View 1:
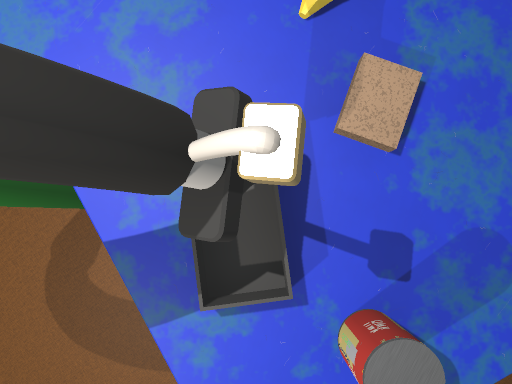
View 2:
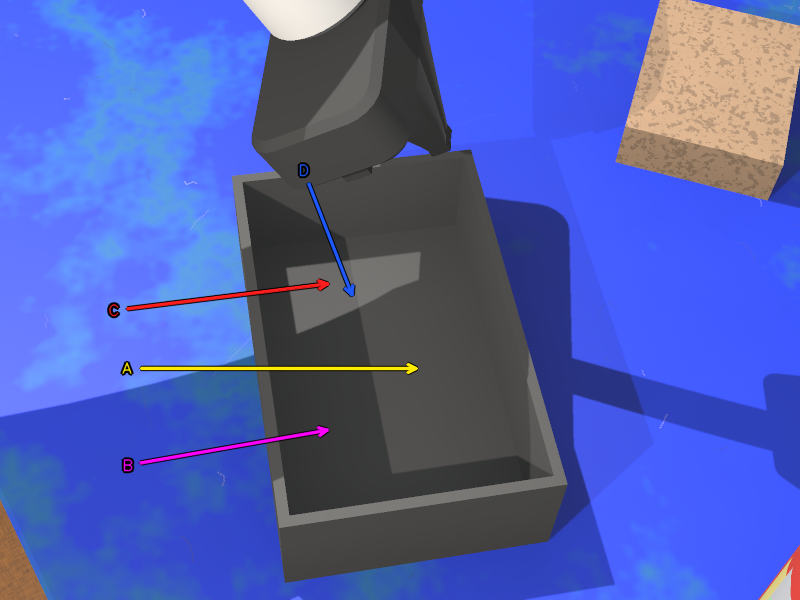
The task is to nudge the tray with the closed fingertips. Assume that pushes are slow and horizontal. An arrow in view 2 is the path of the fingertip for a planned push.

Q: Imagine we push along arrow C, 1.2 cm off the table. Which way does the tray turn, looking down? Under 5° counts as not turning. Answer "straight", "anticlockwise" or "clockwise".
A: clockwise

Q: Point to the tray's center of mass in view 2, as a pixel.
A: [383, 361]
